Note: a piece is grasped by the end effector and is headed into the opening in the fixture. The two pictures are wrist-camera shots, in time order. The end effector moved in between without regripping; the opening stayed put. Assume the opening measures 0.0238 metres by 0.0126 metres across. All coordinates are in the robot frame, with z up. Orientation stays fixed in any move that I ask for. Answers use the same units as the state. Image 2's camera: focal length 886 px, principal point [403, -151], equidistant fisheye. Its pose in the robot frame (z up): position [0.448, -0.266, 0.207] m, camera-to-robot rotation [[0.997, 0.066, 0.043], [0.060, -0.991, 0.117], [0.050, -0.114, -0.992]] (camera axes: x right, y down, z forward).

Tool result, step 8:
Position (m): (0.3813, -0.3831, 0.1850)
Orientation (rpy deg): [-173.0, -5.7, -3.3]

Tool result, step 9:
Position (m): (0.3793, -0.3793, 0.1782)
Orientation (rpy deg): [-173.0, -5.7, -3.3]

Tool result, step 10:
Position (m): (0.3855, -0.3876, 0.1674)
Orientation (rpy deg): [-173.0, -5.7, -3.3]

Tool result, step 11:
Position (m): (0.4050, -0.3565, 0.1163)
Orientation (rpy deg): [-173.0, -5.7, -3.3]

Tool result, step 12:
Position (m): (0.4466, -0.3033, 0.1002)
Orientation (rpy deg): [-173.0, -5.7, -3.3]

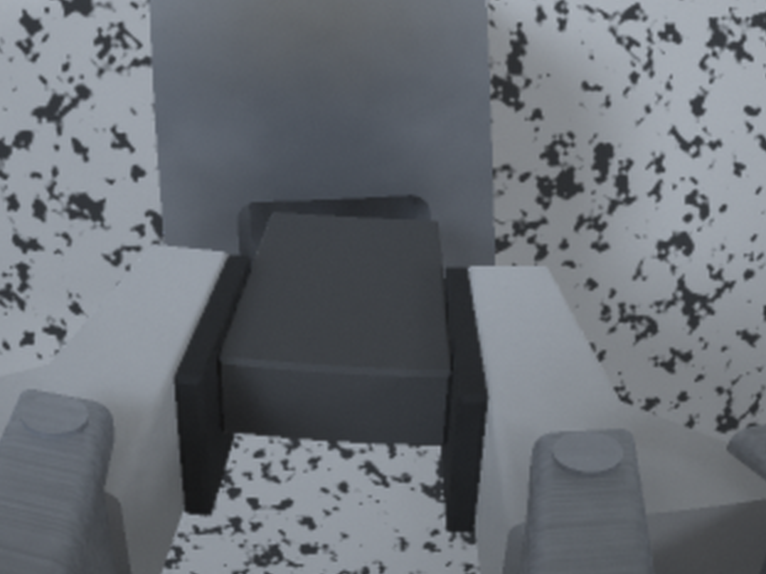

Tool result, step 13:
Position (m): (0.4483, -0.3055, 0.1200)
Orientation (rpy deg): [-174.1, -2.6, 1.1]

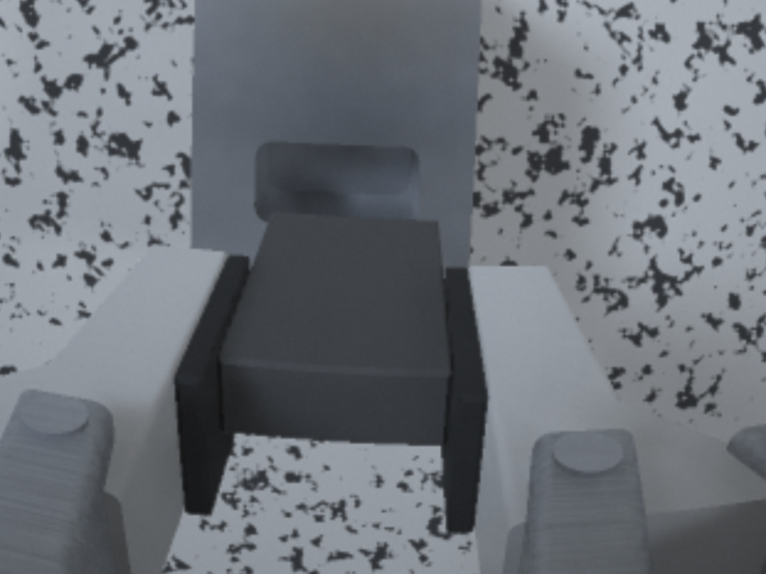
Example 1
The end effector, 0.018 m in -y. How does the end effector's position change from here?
(0.0000, -0.0180, 0.0000)
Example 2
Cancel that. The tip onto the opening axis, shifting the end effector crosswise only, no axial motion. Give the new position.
(0.4457, -0.3048, 0.1200)
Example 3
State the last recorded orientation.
[-174.1, -2.6, 1.1]
